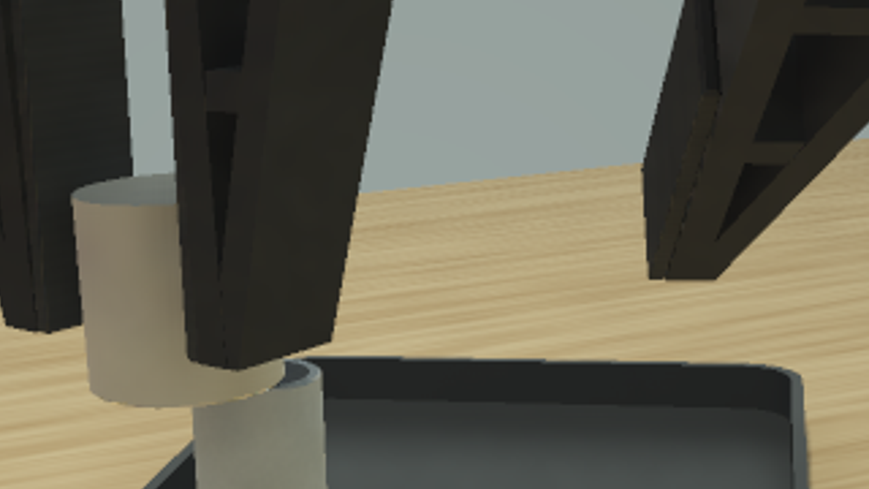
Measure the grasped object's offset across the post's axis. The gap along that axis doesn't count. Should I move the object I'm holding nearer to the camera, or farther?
I should move it farther.
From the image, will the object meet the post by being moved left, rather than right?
No
